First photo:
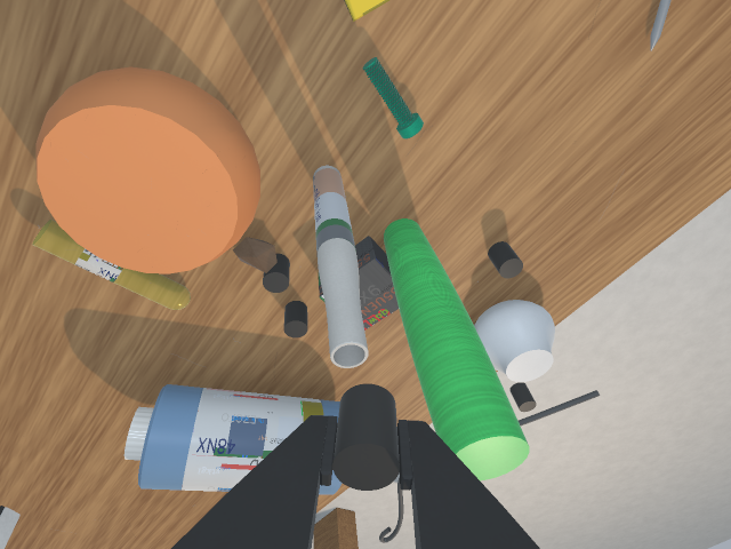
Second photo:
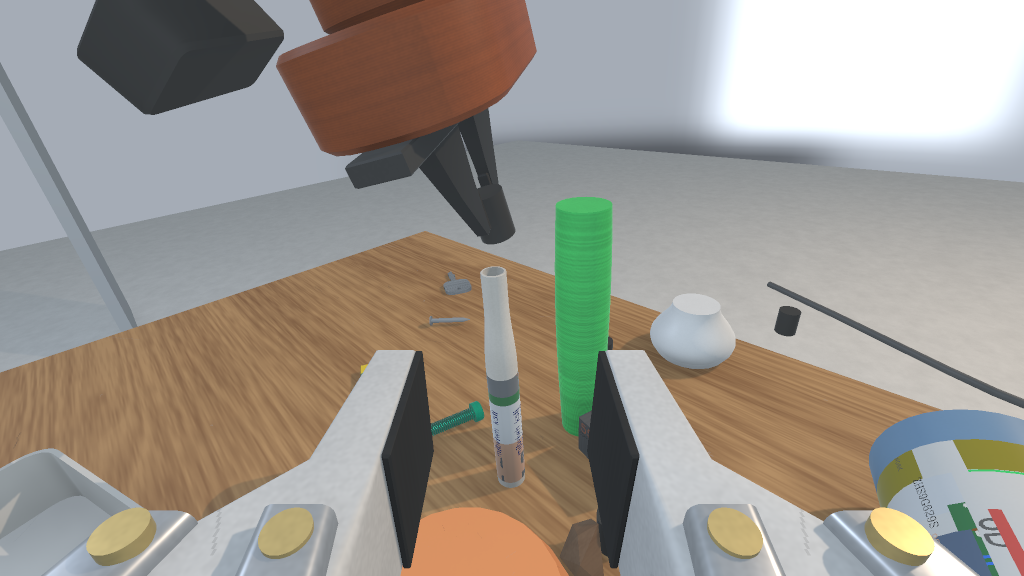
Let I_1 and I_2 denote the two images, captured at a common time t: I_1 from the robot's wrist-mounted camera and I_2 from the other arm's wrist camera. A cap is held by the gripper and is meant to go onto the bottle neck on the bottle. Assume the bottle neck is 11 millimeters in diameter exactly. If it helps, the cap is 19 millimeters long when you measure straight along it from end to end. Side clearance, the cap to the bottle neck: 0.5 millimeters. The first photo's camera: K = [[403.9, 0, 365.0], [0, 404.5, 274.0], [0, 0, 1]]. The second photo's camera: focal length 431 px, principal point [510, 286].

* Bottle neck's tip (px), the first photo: [349, 355]
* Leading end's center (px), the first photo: [367, 405]
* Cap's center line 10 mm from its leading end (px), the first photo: [367, 435]
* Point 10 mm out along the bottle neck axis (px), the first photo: [353, 384]
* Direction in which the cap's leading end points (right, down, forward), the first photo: [0.02, -0.42, 0.91]
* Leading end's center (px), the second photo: [498, 235]
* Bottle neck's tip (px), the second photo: [493, 271]
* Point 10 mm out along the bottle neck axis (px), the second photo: [491, 249]
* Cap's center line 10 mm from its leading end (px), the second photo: [491, 213]
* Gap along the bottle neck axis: 14.7 mm
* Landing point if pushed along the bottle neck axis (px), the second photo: [501, 268]
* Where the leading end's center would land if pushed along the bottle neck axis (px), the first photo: [361, 361]
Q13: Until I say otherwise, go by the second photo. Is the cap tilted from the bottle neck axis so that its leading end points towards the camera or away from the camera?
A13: Away
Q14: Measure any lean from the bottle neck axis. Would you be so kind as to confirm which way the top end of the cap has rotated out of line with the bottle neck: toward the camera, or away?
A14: Toward
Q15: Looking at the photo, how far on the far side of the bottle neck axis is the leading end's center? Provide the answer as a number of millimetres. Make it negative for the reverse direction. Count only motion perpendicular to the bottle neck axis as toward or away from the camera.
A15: +2.7
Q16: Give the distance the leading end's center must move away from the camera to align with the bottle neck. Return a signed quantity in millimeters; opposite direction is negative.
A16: -2.7
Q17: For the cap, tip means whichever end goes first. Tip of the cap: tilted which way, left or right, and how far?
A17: 13° to the right
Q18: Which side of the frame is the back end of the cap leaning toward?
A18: Left
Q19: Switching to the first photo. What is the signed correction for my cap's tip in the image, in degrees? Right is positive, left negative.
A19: -7°
